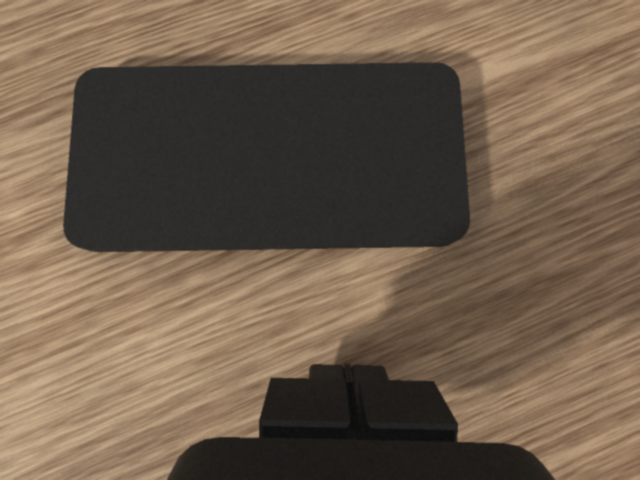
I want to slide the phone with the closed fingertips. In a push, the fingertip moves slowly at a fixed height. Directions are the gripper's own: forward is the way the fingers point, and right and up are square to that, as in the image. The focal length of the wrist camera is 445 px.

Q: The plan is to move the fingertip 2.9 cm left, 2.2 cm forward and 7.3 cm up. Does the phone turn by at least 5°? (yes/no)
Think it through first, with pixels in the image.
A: The push goes from (346, 393) to (274, 185).
In the image, it goes mostly up.
The center of mass is at (268, 156).
The push's line passes through the center of mass.
Pushing up, through the center of mass, slides it with almost no turn.
Answer: no

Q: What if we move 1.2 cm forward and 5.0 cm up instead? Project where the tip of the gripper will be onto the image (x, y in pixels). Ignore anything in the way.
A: (348, 248)
